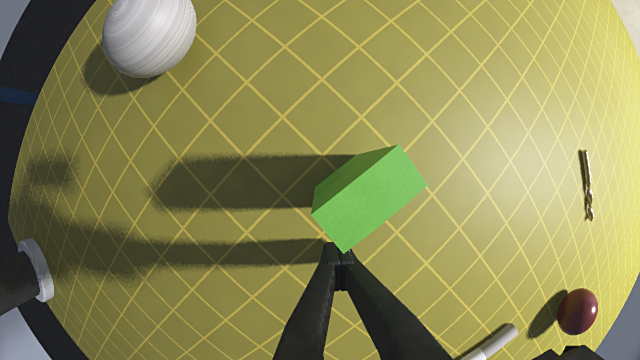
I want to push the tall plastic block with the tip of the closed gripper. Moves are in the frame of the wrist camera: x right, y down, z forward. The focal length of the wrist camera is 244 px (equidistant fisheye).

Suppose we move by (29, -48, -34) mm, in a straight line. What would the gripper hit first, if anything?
The tall plastic block

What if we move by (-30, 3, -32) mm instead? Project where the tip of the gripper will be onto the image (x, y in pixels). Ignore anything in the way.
(278, 279)

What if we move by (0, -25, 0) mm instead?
(336, 213)
